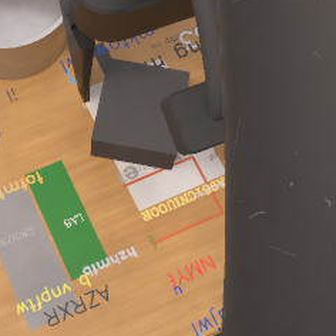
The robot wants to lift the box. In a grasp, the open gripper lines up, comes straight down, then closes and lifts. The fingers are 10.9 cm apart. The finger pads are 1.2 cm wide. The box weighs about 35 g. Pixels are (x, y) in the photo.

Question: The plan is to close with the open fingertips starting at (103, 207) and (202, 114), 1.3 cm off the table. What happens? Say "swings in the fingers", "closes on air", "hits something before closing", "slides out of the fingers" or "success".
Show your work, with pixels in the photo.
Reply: Way in: clear.
The fingers overlap it by 1.8 cm from their tips.
They meet a corner or a slope.
That's too steep for friction to hold.
Answer: slides out of the fingers
